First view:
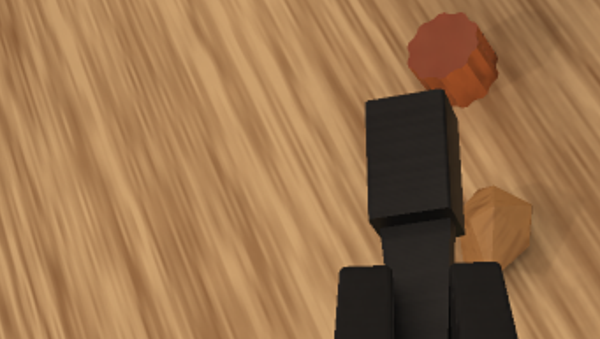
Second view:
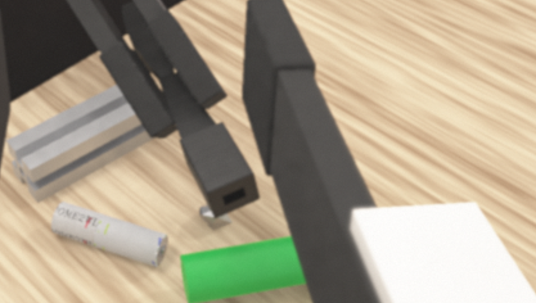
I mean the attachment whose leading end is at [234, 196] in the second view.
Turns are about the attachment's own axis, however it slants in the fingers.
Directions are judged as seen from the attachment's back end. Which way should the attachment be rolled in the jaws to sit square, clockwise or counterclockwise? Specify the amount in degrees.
clockwise, 15°
